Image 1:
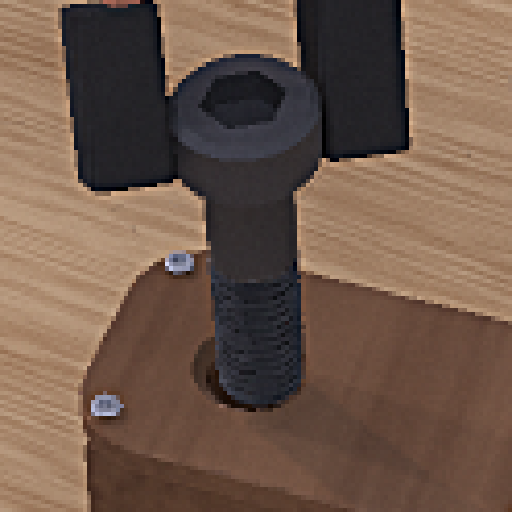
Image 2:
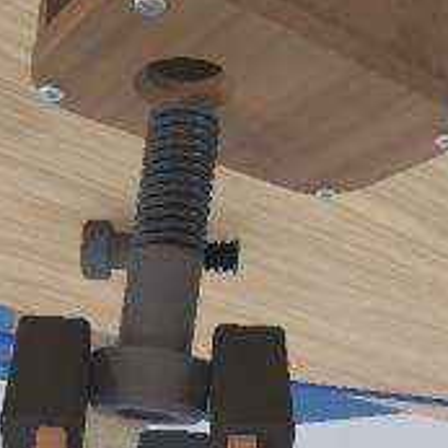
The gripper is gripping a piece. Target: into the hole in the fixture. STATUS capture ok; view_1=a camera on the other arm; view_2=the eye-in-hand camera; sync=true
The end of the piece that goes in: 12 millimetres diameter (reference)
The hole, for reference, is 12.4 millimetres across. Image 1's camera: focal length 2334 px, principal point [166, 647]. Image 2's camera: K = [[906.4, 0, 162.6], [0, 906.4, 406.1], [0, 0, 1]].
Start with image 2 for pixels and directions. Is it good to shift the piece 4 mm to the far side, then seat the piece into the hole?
Not yet. That move goes the wrong way. Tilt the piece's rear end 4° right, pivoting on its tip. Move the piece 4 mm to the near side. Then slide it straight in.
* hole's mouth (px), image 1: [250, 368]
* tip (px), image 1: [261, 375]
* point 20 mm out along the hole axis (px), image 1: [252, 262]
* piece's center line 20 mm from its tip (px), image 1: [254, 271]
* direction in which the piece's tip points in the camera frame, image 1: [0.08, 0.58, 0.81]
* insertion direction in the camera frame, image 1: [0.02, 0.60, 0.80]
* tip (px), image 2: [185, 119]
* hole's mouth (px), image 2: [184, 86]
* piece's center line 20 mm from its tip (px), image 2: [169, 236]
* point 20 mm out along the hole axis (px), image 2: [177, 206]
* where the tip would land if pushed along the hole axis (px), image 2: [186, 100]
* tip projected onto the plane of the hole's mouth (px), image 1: [261, 391]
